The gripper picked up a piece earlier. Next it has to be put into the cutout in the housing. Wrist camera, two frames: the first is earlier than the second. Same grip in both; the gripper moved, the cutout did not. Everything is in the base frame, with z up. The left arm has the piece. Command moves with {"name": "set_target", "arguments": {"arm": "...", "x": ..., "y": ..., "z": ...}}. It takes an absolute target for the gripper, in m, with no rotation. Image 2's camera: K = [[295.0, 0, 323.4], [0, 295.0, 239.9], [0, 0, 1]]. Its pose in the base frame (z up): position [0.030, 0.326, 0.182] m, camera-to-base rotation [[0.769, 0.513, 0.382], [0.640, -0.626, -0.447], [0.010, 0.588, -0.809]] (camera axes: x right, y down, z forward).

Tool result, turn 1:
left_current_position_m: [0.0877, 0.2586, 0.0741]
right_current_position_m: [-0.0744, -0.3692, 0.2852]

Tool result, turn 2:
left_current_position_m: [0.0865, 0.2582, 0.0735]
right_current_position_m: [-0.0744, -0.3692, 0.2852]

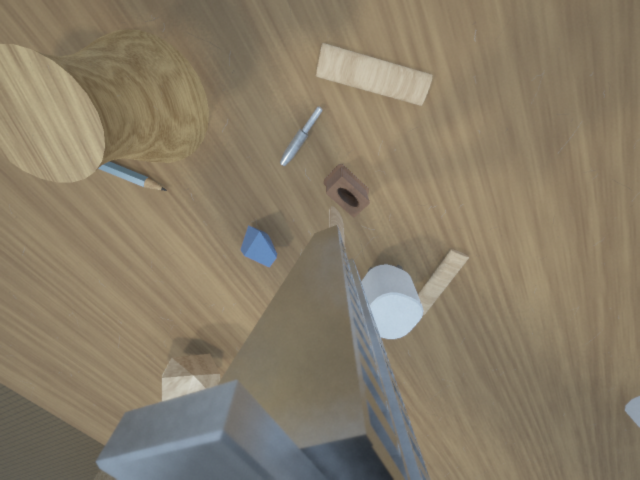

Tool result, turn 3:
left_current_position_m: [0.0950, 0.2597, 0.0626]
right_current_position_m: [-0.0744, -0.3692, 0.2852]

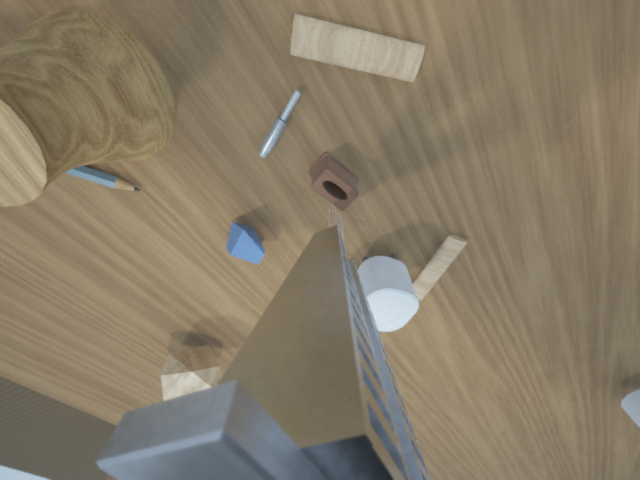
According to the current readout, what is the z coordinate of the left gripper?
0.0626
